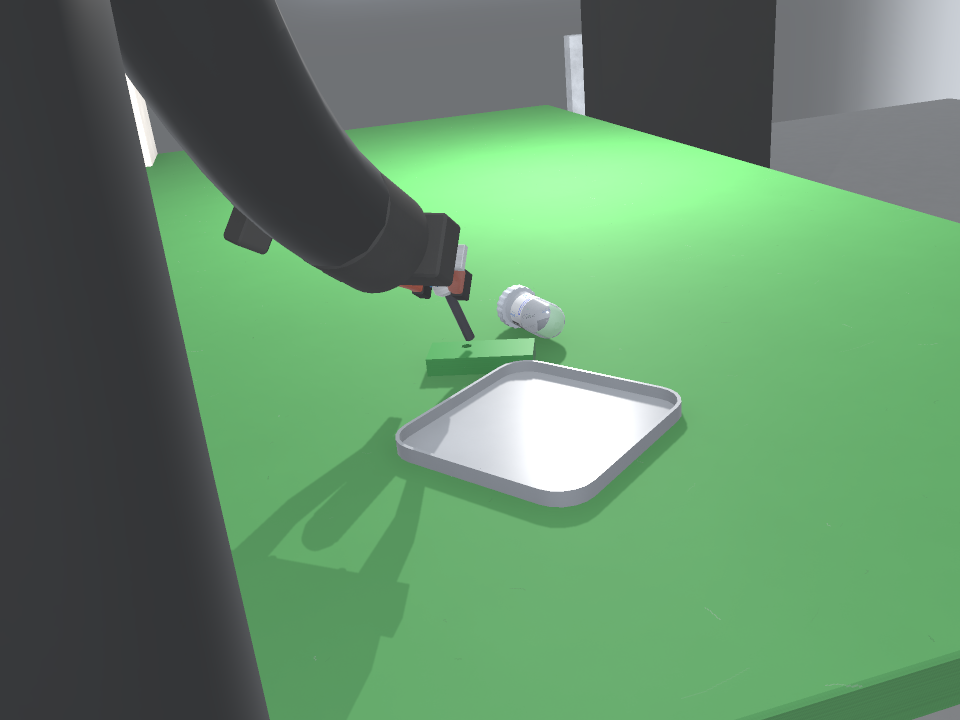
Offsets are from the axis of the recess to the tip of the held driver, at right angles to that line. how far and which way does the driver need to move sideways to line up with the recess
3.5 mm left

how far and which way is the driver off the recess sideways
3.5 mm right

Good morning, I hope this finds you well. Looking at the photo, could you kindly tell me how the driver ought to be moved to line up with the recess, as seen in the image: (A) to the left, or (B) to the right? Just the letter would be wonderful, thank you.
A

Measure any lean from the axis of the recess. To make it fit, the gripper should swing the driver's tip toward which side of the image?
Left

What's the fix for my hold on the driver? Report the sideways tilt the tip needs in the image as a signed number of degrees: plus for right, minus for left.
-18°

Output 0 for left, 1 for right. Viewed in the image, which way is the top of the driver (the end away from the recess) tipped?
0
